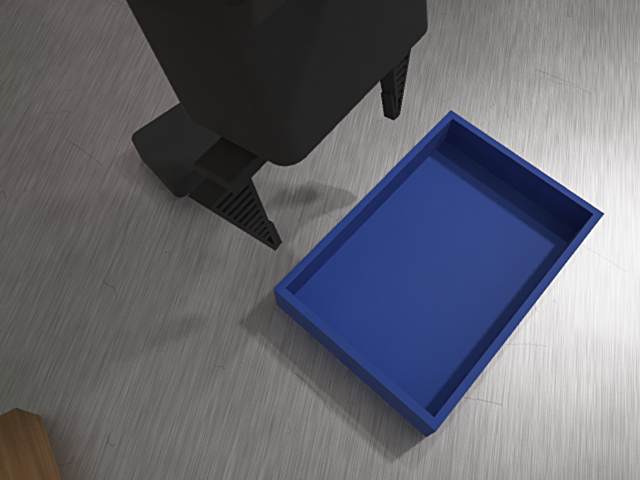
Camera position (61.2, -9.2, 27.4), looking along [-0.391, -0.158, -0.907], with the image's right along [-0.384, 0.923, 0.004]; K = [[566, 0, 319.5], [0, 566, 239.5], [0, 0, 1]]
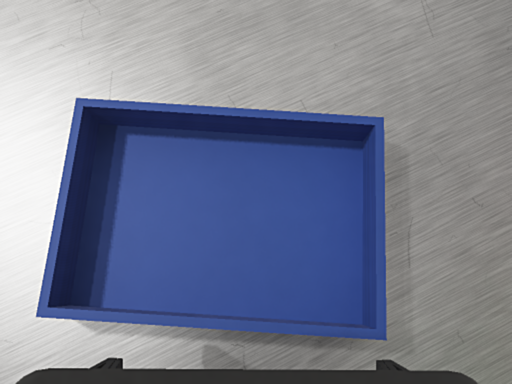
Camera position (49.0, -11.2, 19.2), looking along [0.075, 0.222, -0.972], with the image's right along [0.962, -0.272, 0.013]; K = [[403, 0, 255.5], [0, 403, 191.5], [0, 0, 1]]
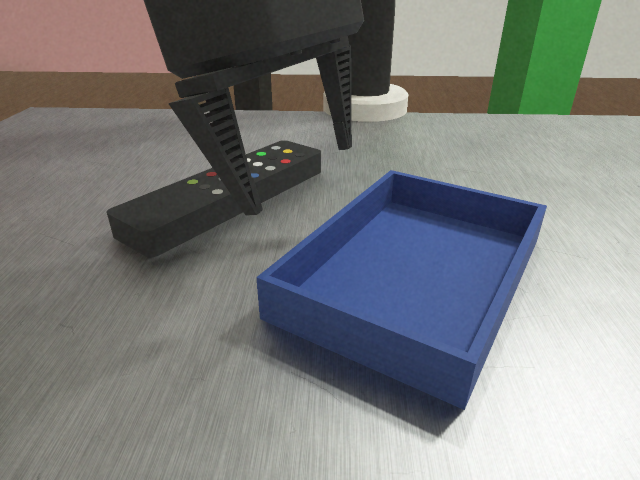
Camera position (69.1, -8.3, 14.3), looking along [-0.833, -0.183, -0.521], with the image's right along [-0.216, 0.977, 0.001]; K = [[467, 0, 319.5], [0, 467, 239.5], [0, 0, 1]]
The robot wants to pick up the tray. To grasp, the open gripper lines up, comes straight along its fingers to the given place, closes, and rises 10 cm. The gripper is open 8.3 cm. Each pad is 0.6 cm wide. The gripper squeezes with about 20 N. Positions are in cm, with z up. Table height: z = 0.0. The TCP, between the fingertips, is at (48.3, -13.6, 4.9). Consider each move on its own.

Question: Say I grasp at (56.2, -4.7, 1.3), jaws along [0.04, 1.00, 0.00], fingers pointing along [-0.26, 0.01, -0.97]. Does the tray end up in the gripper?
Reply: No

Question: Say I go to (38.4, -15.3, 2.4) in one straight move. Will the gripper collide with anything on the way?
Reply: No

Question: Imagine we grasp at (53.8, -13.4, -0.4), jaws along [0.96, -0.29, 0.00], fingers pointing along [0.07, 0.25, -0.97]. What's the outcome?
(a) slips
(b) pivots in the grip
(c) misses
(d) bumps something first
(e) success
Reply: d

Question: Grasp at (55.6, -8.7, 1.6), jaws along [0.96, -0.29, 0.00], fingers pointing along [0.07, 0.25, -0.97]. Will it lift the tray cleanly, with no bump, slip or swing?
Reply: Yes.

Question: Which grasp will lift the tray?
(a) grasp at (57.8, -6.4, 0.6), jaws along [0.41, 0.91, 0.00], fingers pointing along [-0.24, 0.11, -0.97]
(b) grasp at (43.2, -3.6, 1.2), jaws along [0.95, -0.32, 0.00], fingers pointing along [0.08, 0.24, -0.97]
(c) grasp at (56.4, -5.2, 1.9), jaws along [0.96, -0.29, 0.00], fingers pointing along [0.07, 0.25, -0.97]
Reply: (b)

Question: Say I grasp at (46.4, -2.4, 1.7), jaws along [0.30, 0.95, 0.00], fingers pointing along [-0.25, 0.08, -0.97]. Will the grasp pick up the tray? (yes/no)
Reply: yes

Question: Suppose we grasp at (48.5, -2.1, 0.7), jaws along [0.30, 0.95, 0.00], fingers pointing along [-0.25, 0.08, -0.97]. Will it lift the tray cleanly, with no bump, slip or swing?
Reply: Yes.

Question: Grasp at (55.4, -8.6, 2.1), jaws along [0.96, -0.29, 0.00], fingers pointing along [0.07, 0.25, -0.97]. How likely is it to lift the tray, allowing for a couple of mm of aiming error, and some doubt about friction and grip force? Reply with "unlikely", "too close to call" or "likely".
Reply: too close to call

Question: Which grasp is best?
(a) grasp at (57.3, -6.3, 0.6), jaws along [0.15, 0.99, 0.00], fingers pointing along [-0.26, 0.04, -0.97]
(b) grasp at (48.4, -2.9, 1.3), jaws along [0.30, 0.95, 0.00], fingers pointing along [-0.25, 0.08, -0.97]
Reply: (b)
